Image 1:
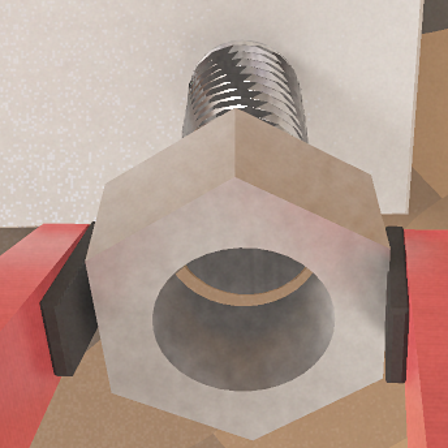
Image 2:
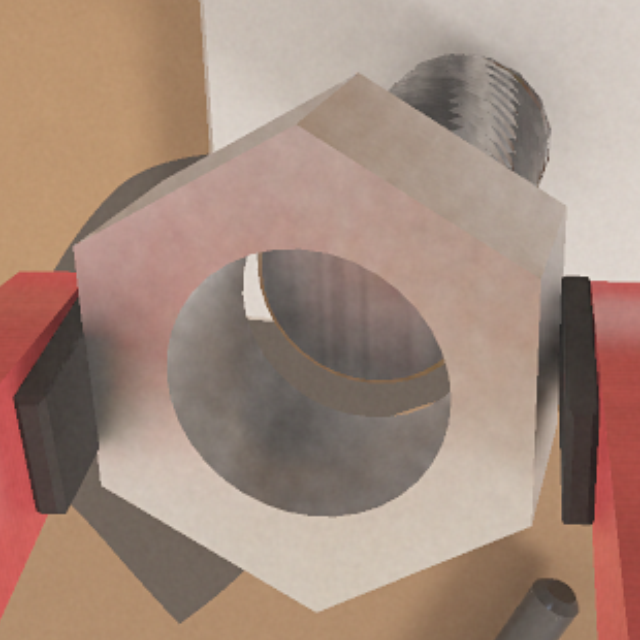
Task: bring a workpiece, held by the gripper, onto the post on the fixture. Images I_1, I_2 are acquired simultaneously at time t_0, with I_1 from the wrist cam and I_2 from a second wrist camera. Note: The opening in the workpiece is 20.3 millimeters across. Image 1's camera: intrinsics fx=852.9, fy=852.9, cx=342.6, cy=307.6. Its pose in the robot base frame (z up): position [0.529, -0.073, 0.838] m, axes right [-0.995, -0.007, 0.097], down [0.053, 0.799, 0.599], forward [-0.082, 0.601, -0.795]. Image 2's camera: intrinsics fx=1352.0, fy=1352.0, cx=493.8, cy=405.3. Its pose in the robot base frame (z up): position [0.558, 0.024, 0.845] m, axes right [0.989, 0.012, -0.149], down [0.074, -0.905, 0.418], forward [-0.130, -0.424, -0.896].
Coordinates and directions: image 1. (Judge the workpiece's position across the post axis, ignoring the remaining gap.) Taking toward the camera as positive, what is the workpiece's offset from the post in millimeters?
1 mm

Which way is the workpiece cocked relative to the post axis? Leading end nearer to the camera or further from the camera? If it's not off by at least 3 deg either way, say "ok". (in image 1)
ok
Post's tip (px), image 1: [246, 238]
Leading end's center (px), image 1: [244, 242]
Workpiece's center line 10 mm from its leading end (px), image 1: [244, 287]
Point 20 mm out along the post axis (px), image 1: [247, 333]
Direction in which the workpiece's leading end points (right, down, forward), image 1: [-0.10, -0.60, 0.79]
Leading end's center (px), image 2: [364, 303]
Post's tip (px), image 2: [368, 279]
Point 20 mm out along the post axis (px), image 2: [301, 376]
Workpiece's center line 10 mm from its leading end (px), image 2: [332, 350]
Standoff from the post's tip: 3 mm
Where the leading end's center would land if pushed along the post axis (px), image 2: [372, 292]
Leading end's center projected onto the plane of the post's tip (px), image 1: [244, 231]
